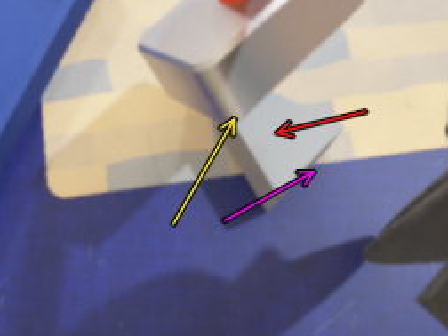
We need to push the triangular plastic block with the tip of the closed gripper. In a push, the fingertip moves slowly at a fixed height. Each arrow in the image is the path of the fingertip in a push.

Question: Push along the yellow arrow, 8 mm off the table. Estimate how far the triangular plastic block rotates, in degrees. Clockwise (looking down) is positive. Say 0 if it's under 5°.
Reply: 36
